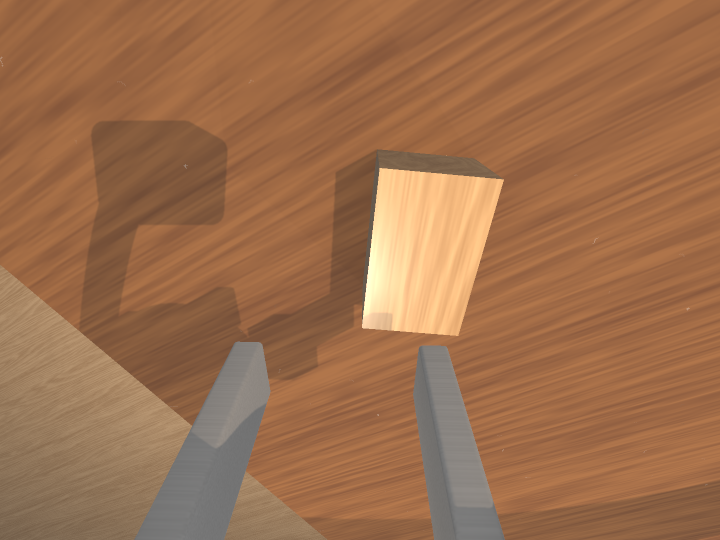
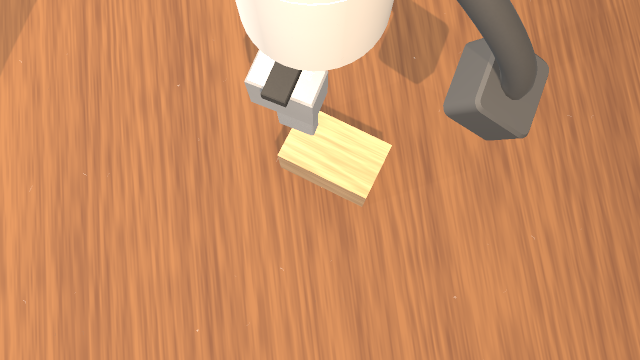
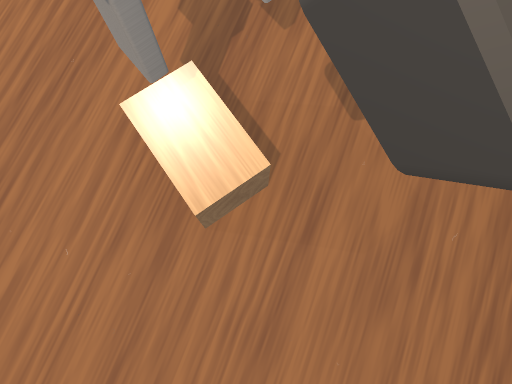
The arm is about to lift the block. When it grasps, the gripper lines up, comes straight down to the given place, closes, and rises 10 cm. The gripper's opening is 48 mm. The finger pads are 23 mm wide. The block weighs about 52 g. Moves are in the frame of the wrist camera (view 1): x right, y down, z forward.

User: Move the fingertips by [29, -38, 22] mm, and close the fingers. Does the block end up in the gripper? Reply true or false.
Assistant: true

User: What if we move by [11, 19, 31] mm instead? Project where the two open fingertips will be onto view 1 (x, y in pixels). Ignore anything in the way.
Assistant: [314, 392] and [430, 394]

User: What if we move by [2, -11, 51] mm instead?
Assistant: [300, 313] and [402, 315]
